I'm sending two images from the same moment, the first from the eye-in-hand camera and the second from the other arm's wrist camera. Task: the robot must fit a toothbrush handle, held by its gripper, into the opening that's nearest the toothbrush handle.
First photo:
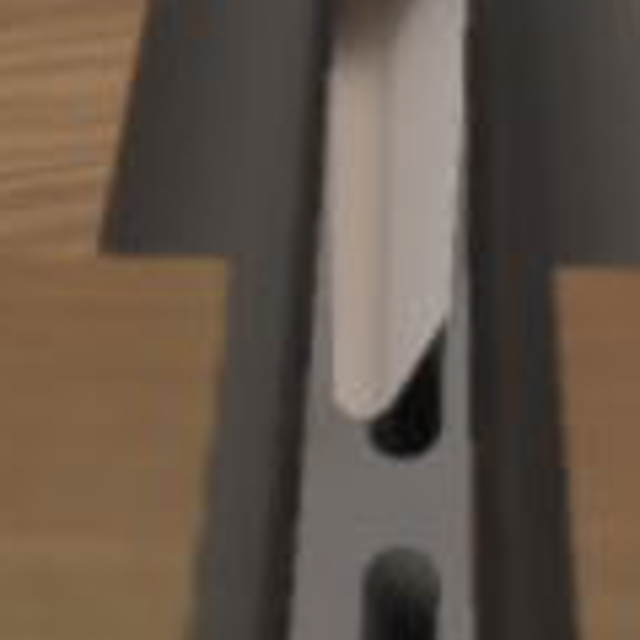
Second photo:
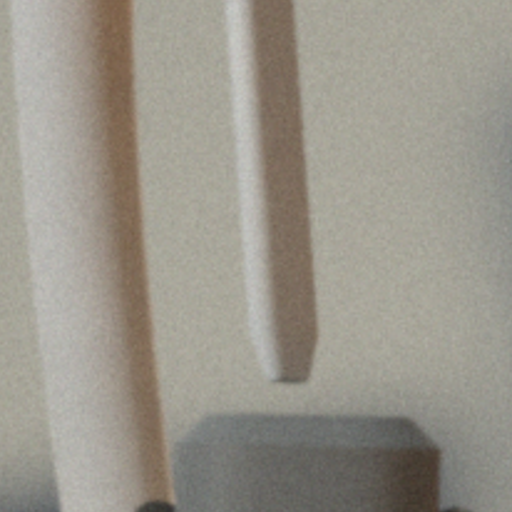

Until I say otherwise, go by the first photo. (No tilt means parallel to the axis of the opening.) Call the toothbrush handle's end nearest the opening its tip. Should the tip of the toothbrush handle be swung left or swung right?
It should be swung right.
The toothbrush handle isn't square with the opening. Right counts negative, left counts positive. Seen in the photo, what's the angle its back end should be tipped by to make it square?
5°
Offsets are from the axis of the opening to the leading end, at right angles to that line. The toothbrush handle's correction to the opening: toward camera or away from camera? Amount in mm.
Away from camera, 1 mm.
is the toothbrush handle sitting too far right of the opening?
no
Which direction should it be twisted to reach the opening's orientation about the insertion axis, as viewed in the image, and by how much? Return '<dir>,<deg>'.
counterclockwise,30
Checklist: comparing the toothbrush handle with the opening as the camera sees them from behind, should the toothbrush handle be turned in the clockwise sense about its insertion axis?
No
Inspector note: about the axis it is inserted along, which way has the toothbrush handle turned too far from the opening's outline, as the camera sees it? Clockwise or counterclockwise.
clockwise
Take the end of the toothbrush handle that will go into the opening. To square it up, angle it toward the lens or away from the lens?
Toward the lens
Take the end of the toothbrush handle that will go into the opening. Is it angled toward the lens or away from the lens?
Away from the lens
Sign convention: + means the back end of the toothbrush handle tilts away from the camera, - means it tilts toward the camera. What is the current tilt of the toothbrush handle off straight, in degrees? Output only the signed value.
-5
